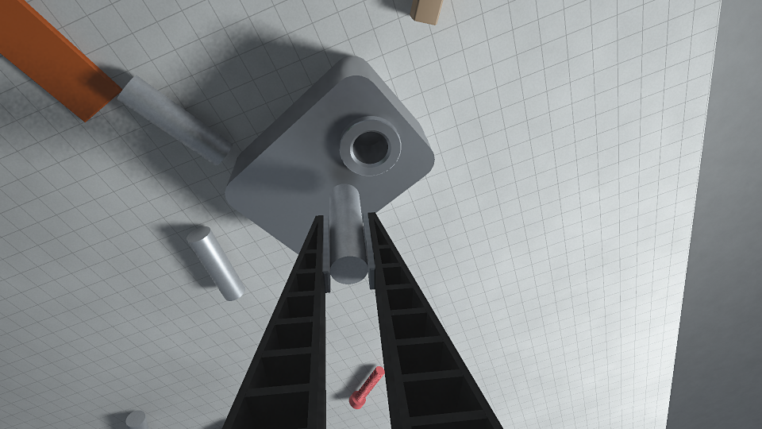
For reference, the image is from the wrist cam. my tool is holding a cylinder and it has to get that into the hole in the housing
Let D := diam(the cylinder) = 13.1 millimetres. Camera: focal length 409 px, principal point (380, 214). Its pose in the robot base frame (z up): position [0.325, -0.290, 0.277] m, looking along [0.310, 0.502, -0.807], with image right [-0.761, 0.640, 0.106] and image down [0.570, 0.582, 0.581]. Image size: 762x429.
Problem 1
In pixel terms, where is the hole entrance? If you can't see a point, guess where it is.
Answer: (370, 149)

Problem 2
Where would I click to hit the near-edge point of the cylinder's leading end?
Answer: (342, 183)

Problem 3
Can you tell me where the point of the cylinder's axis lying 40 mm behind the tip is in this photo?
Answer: (348, 256)

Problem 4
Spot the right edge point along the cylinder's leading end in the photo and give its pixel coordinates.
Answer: (359, 194)

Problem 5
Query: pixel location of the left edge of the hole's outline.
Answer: (352, 151)

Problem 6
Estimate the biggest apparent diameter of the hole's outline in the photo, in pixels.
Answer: 36 px

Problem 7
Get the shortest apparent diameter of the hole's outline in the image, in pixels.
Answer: 32 px

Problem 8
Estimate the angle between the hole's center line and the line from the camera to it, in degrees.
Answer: 27.0°

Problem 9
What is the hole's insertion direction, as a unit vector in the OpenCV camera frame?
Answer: [-0.11, -0.58, 0.81]

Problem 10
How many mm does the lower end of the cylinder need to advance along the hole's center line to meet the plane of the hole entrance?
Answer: 5.8 mm

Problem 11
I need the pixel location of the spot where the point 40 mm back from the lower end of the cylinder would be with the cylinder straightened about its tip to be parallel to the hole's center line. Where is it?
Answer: (348, 257)

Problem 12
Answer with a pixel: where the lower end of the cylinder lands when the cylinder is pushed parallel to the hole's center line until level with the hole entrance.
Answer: (343, 189)

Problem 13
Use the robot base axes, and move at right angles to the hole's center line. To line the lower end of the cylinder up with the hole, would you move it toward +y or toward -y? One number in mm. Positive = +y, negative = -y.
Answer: -6.8

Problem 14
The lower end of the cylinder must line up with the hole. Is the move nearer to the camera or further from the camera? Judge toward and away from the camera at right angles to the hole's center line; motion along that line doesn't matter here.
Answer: Nearer

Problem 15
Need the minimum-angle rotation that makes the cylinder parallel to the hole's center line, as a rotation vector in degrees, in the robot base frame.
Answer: [0, 0, 0]

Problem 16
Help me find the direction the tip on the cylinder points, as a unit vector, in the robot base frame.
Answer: [0.01, 0.00, -1.00]

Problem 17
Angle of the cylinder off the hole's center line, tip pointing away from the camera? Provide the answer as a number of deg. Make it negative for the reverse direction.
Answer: +0.4

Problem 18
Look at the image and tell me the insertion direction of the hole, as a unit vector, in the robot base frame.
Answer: [0.00, 0.00, -1.00]
